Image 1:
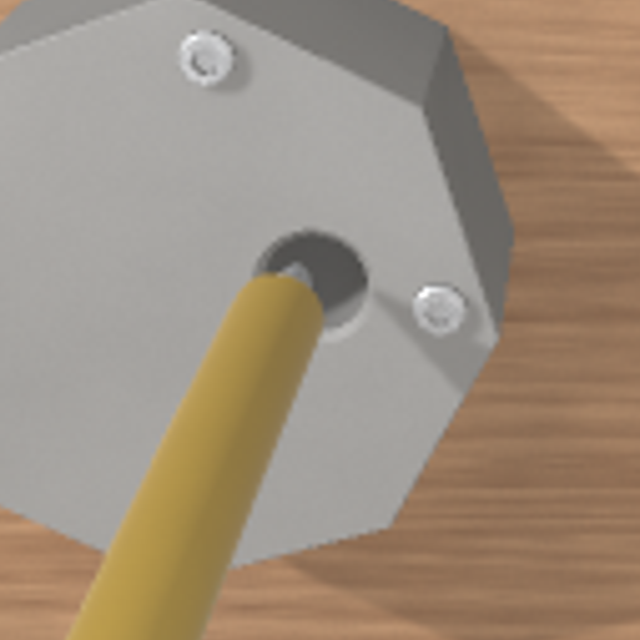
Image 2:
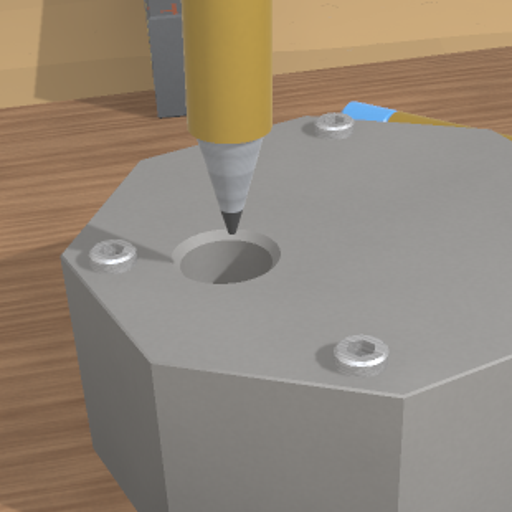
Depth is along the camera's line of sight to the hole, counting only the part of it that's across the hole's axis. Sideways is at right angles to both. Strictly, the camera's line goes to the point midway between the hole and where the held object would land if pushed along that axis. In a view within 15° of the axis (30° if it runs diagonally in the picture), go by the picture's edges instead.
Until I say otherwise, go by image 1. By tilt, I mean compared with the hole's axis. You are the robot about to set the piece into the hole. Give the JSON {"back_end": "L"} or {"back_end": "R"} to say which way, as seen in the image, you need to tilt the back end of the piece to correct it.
{"back_end": "R"}

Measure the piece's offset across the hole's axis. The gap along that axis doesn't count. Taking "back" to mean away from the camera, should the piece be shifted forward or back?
back

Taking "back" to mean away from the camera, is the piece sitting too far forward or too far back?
too far forward

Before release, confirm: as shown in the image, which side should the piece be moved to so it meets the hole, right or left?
Right
